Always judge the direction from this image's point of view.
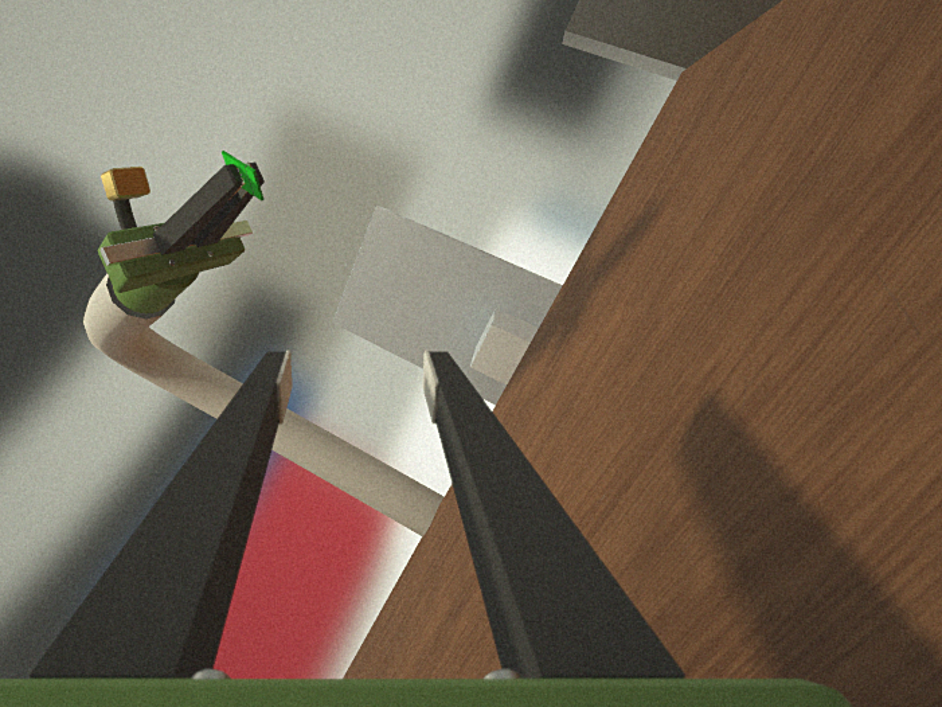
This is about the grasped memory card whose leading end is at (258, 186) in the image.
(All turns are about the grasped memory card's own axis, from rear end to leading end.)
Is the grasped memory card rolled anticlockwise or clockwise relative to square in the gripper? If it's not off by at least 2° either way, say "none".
anticlockwise

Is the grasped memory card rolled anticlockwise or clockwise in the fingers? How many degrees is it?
anticlockwise, 28°
